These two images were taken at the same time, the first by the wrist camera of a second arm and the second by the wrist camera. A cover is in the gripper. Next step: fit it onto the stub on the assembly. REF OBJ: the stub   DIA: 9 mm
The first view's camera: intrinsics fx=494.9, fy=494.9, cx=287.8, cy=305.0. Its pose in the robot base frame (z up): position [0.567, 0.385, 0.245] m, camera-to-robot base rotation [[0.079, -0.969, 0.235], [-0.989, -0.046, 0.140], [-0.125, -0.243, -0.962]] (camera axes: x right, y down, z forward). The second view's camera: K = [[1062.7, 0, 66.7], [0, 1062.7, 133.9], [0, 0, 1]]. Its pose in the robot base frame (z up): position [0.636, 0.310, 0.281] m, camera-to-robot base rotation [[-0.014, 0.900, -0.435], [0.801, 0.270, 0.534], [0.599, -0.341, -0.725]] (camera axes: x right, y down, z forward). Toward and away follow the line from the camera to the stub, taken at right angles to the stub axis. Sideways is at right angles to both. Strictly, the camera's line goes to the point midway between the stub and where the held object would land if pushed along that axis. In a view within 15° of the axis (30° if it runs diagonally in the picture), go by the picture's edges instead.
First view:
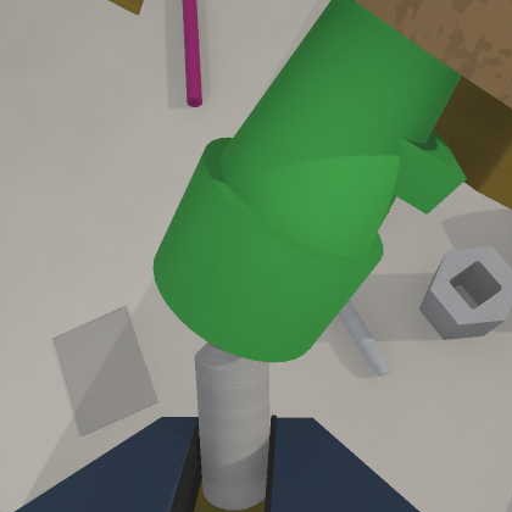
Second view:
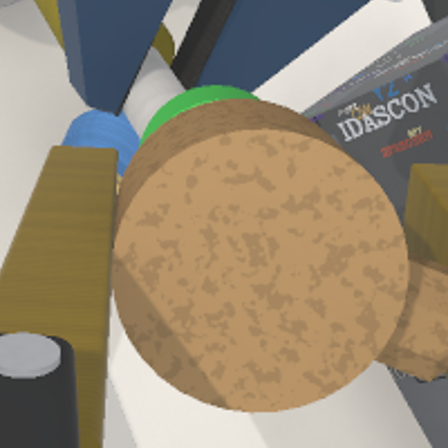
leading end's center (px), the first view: (239, 294)
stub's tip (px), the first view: (231, 341)
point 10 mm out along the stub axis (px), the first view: (228, 260)
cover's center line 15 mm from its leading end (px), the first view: (309, 181)
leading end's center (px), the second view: (214, 161)
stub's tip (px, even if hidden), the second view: (188, 153)
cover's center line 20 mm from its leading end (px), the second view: (228, 197)
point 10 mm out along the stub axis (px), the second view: (219, 200)
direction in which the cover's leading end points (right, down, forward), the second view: [0.06, -0.17, 0.98]
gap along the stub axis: 7.1 mm
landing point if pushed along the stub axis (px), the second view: (192, 128)
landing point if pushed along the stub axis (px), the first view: (241, 354)
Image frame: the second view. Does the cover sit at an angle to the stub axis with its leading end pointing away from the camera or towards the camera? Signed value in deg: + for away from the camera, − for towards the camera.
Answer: 35
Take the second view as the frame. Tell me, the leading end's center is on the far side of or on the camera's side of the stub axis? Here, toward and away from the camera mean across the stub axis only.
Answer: camera's side
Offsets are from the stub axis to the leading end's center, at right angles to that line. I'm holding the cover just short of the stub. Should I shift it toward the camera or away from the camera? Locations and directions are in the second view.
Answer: I should shift it away from the camera.
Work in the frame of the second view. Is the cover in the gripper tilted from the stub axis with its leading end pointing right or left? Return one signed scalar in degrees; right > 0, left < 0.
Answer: 3
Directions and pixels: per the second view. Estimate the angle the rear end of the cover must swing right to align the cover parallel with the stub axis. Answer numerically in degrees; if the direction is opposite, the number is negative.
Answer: 3
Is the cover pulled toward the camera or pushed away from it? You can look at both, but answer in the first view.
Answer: pulled
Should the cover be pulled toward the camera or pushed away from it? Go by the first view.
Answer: pushed
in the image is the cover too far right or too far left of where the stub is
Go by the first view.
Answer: too far right
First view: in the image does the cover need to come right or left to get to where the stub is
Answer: left
